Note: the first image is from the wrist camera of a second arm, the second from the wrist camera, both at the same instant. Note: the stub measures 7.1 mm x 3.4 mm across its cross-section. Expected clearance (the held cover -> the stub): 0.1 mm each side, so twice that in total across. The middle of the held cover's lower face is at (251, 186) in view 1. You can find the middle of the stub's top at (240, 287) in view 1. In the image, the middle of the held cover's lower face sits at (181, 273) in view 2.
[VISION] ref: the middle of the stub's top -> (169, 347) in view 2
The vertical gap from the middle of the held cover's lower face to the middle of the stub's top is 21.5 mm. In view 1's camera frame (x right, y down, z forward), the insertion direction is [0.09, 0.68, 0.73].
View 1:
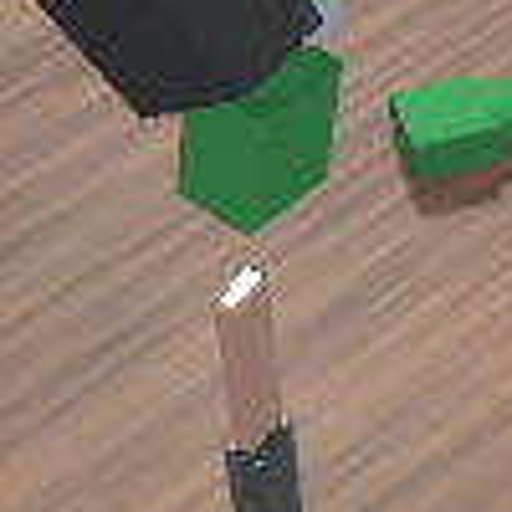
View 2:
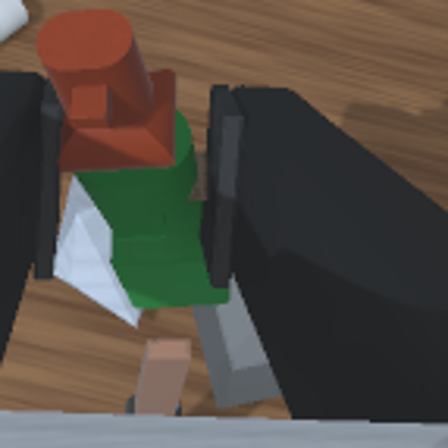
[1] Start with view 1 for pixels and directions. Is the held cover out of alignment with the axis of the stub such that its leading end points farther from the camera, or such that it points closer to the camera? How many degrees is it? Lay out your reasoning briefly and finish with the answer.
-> If it were straight, the held cover would be seen about 39° from end-on
It's seen about 50° from end-on
Its upper end leans 50 - 39 = 11° farther from the camera, so its leading end points closer to the camera
Final answer: closer, 11°
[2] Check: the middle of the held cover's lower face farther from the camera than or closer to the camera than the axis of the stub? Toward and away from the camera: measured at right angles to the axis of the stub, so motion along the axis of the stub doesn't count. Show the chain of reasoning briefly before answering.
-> View 1: leading end at (251, 186), stub at (240, 287)
View 2: leading end at (181, 273), stub at (169, 347)
Let g be the gap along the axis, d the offset away from view 1's camera, and s the offset to the right in view 1
s ≈ 2.6 mm
In view 1 it looks 10.6 mm out along the axis: 0.59 g + 0.81 d - 0.01 s = 10.6
In view 2 it looks 10.7 mm out along the axis: 0.35 g - 0.78 d + 0.51 s = 10.7
Solving: g = 21.4 mm, d = -2.4 mm
Final answer: closer
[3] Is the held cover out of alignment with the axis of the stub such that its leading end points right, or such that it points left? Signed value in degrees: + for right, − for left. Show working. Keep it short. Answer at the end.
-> Leading end at (251, 186)
10 mm back along its center line: (259, 113)
If it were straight, that would be at (245, 126)
The difference has a component of 16.0 px right
At about 9.49 px/mm, that's 16.0 / 9.49 = 1.7 mm
Its upper end leans asin(1.7 / 10) = 10° that way, so its leading end points left
Final answer: -10
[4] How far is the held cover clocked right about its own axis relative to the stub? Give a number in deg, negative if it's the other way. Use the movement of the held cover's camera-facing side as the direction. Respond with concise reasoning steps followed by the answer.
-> Across its leading end, its midline runs from (215, 164) to (289, 208)
Matched to the stub, that would run from (213, 165) to (291, 207)
So it's rolled about 3° left
Final answer: -3
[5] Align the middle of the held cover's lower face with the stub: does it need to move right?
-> no
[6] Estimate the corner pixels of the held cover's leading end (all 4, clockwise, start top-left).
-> (172, 194), (255, 136), (329, 179), (247, 239)
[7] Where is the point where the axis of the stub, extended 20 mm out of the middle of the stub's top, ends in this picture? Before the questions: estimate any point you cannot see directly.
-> (227, 180)
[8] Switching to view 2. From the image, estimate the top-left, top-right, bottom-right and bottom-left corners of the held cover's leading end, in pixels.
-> (134, 243), (229, 237), (229, 304), (132, 309)
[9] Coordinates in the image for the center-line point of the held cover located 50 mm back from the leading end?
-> (112, 106)
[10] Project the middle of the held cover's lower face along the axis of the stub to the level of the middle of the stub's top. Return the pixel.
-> (169, 326)
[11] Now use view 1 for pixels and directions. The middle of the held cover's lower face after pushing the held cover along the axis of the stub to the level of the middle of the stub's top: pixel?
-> (264, 300)
